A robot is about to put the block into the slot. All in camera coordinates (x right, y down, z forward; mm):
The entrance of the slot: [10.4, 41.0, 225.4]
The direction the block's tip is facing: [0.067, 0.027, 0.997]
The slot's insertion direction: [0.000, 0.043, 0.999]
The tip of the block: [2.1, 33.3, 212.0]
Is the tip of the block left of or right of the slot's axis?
Left
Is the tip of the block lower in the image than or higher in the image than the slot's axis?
Higher
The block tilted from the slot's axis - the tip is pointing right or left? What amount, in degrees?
4 degrees right
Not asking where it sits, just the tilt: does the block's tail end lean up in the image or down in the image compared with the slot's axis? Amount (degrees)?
1 degree down
